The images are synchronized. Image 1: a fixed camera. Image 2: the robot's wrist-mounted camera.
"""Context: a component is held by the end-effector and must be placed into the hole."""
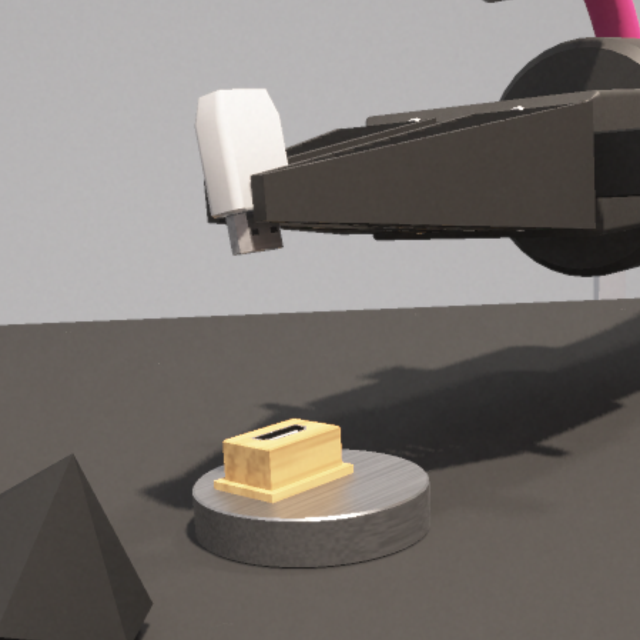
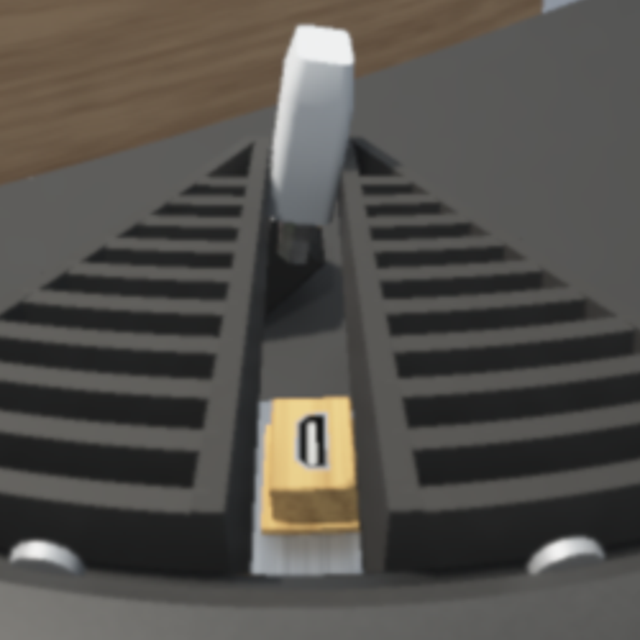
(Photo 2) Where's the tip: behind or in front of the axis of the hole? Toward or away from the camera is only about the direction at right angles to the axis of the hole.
Behind
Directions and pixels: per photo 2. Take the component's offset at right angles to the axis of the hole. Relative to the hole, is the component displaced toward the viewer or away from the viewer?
Away from the viewer
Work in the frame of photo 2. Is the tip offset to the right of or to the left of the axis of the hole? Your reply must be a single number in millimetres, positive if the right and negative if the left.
-1.5
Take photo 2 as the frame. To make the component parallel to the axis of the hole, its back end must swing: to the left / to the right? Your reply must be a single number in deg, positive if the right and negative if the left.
-10
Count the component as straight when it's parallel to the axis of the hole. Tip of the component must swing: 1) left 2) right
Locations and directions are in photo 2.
2
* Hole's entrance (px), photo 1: x=282, y=432
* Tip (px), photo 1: x=261, y=251
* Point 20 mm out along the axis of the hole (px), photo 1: x=277, y=351
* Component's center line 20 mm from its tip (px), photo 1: x=245, y=163
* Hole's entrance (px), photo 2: x=311, y=440
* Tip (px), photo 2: x=291, y=240
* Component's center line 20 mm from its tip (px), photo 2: x=309, y=135
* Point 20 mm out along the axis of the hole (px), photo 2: x=307, y=366
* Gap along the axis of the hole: 44.2 mm
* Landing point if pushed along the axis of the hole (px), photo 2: x=302, y=423
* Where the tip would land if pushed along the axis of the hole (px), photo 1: x=272, y=438
